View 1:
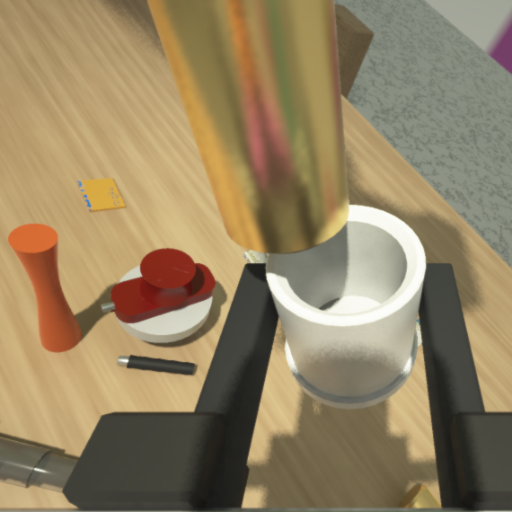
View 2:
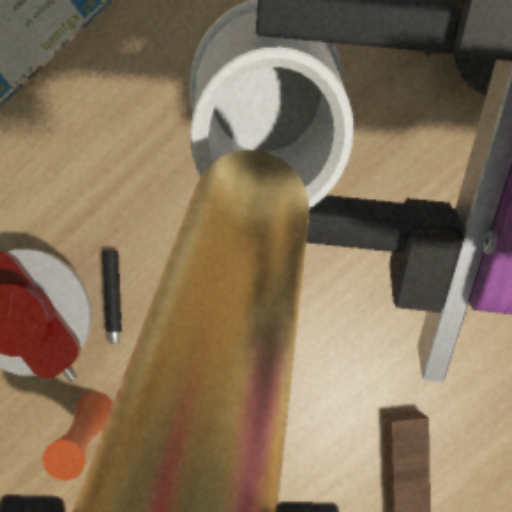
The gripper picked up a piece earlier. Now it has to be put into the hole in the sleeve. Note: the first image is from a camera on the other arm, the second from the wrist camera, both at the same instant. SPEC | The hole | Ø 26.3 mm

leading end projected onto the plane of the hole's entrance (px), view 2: (250, 194)
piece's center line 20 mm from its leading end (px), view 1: (270, 126)

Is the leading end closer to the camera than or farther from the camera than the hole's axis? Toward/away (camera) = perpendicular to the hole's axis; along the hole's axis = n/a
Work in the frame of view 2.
farther

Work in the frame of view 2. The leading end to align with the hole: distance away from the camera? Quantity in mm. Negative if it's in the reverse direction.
-10.6
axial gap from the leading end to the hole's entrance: 7.0 mm
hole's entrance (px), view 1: (346, 256)
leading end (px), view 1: (289, 221)
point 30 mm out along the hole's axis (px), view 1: (337, 126)
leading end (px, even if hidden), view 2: (251, 207)
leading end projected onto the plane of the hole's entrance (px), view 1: (294, 244)
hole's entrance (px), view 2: (271, 140)
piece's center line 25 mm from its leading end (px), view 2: (237, 263)
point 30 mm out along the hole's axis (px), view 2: (278, 197)

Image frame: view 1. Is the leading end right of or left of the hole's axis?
left
